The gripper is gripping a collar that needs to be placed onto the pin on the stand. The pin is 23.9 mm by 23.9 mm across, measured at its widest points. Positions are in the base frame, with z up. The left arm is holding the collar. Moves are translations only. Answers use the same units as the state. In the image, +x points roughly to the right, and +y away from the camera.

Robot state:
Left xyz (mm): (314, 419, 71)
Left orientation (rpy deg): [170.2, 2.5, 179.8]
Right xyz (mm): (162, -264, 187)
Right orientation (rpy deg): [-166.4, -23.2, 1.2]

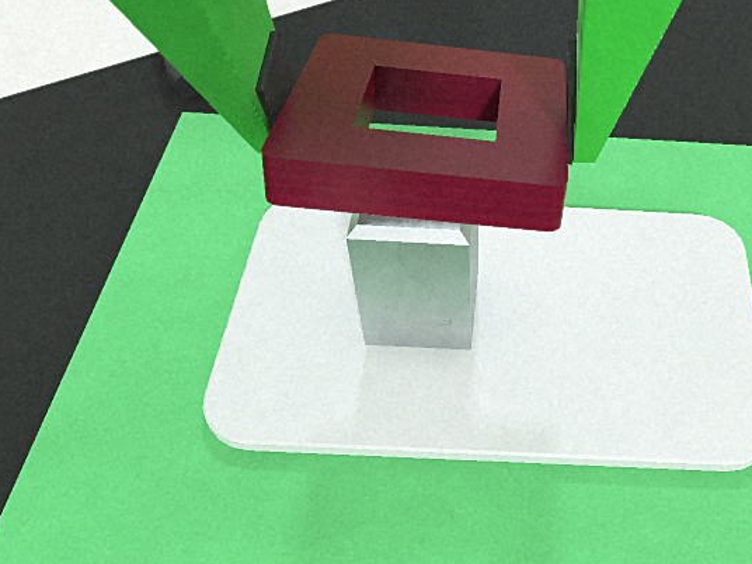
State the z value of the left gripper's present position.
71 mm
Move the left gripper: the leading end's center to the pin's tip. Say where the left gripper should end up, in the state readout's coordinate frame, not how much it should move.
(310, 420, 58)
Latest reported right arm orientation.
[-166.4, -23.2, 1.2]
